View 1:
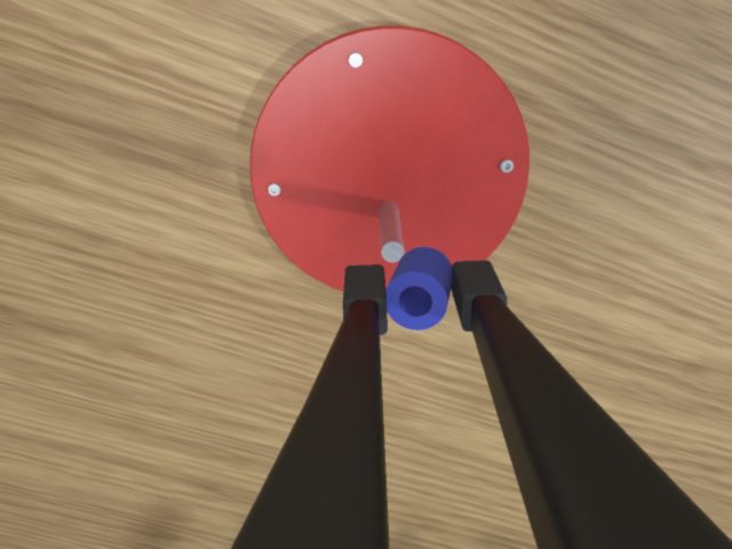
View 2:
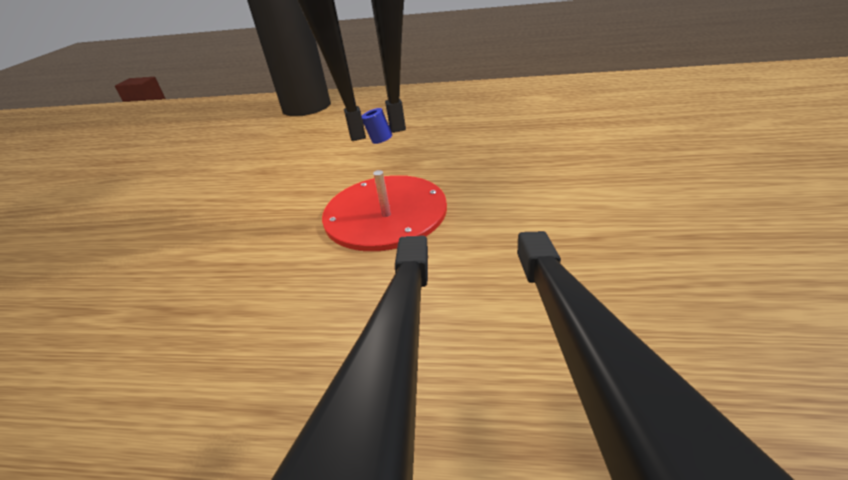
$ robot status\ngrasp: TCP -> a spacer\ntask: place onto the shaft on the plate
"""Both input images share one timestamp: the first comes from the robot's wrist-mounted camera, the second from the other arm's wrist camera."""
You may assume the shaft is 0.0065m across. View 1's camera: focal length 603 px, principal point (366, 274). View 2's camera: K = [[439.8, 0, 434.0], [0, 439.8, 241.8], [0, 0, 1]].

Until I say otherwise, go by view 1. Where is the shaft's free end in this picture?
(392, 252)

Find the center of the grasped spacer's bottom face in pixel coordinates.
(424, 273)

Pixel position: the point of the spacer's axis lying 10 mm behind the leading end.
(419, 288)

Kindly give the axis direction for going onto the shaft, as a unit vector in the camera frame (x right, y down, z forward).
[0.00, -0.45, 0.89]

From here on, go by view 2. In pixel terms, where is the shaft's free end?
(378, 172)

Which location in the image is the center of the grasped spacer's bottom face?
(382, 138)

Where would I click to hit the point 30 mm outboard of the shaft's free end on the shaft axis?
(369, 130)

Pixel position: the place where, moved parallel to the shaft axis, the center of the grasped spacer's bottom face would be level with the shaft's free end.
(387, 168)

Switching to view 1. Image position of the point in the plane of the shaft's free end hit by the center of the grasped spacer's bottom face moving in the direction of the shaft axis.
(418, 239)

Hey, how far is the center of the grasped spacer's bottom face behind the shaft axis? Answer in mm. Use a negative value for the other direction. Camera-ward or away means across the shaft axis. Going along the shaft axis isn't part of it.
-2.6

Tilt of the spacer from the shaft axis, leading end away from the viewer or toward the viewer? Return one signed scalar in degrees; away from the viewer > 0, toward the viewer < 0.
7

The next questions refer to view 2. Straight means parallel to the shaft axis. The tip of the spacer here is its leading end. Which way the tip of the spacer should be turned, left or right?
It should be turned to the left.

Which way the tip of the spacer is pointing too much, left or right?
It points too much to the right.

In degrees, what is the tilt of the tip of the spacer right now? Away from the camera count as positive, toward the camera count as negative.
-4°

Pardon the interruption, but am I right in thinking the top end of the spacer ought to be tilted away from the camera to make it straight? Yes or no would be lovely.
No
